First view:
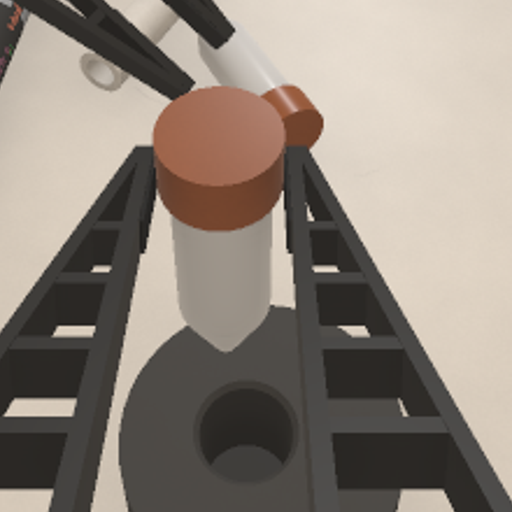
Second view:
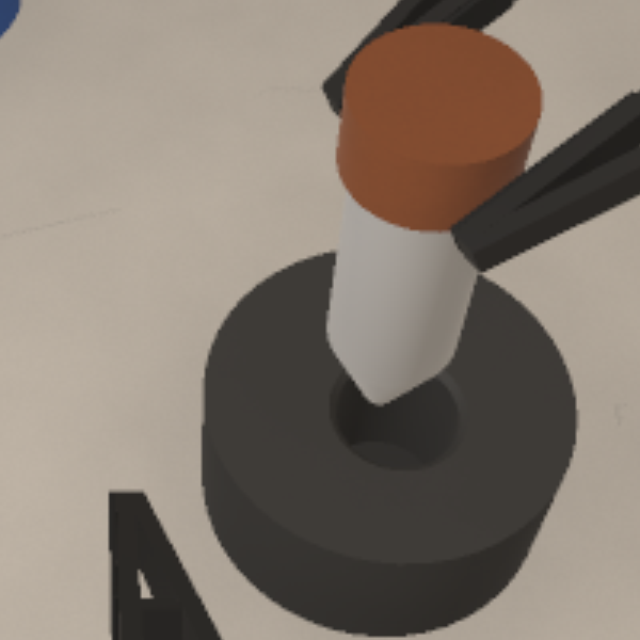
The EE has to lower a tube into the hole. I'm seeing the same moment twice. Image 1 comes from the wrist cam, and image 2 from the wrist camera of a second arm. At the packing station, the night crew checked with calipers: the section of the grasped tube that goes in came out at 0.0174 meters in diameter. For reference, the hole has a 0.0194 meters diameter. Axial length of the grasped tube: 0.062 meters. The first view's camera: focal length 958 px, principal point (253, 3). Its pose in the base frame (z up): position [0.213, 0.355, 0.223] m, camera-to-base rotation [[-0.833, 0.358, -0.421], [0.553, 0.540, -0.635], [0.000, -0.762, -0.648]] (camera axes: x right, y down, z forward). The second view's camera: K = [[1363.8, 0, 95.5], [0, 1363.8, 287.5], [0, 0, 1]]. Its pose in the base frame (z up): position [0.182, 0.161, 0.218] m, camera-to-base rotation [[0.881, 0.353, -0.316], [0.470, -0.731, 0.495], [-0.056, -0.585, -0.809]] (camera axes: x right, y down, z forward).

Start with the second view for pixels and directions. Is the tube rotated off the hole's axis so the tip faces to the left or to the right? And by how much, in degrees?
0°
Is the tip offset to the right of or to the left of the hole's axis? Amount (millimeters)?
3.4 mm left
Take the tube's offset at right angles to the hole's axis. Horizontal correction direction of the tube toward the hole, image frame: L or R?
R
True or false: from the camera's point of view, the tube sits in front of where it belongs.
True
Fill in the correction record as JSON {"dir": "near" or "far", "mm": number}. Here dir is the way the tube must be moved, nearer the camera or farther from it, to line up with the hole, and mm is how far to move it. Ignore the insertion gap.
{"dir": "far", "mm": 9.2}
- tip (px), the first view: (226, 342)
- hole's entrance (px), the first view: (246, 430)
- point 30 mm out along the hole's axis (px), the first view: (245, 353)
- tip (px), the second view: (378, 391)
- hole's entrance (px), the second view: (398, 410)
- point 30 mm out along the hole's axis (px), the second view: (424, 300)
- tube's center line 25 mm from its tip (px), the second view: (400, 290)
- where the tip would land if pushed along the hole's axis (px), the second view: (365, 454)
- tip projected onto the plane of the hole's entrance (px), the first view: (227, 388)
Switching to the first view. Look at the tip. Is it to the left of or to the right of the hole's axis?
left
